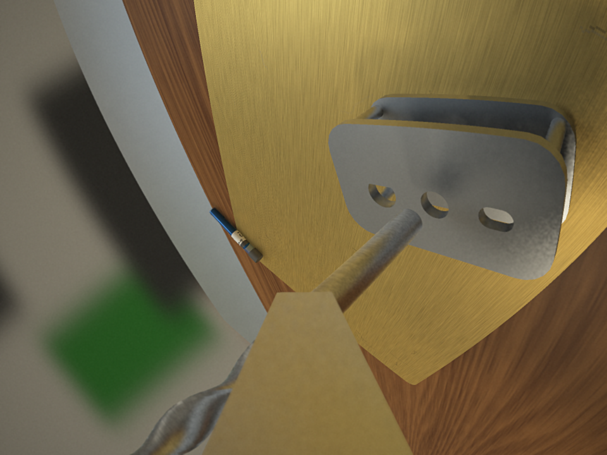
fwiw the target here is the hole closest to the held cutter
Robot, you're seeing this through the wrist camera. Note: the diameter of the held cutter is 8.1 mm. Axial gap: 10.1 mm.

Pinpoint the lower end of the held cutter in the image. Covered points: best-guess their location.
(410, 220)
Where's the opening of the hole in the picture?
(434, 205)
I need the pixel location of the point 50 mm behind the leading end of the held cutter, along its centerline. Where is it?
(290, 336)
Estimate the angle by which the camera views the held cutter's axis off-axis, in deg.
39°
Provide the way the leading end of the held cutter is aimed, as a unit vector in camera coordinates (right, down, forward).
[0.66, -0.46, 0.59]
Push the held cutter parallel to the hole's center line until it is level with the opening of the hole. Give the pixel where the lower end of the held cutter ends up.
(427, 201)
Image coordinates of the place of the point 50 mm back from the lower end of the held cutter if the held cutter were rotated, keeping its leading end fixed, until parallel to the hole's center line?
(287, 350)
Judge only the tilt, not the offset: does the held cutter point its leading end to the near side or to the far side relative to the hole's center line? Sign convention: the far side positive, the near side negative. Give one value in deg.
10
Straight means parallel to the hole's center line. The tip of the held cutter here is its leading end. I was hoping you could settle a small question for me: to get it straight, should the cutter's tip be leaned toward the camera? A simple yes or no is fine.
Yes
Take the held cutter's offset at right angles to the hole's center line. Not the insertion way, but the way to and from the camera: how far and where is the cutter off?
1 mm too far from the camera
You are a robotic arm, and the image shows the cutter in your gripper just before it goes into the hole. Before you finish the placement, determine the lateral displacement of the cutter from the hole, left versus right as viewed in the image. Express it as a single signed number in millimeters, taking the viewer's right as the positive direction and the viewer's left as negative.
-2 mm
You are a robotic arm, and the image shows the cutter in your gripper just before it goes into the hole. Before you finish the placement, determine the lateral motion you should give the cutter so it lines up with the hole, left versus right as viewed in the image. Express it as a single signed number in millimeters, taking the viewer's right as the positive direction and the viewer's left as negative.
+2 mm
